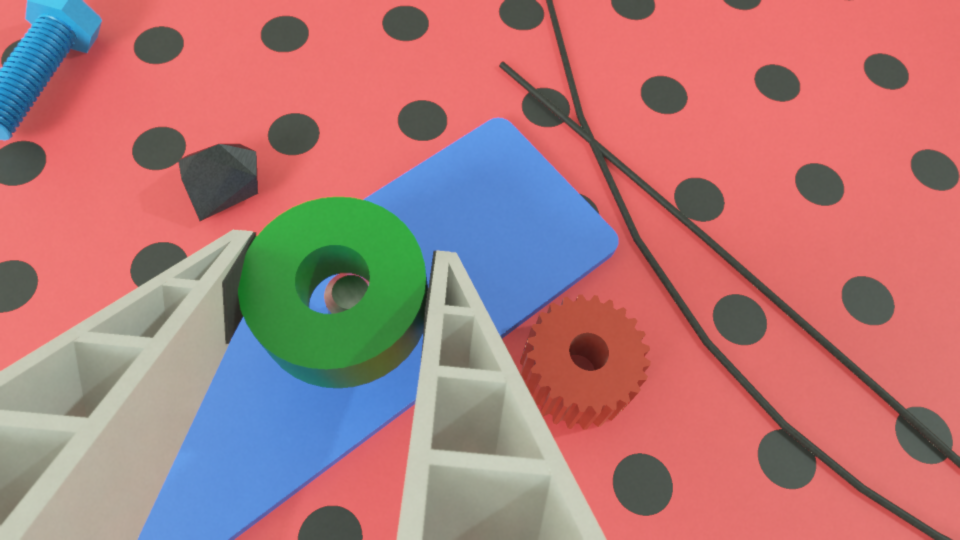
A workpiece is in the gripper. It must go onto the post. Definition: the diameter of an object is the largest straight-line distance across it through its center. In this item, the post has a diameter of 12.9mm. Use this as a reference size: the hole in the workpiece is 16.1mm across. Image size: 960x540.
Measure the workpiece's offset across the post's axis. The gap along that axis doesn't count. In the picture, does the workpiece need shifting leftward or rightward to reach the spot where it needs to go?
It needs shifting rightward.
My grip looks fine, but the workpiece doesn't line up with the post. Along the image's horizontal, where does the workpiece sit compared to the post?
To the left of it.
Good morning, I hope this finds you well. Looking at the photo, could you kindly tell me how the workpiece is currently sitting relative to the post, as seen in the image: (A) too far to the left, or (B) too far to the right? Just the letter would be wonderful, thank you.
A
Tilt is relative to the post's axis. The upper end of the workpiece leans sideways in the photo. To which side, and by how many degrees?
Left, 3.4°
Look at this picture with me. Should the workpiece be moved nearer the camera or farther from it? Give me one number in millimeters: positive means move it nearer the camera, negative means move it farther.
-4 mm
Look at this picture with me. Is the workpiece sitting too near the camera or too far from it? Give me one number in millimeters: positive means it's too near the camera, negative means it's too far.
+4 mm
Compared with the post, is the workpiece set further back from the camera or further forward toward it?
Further forward
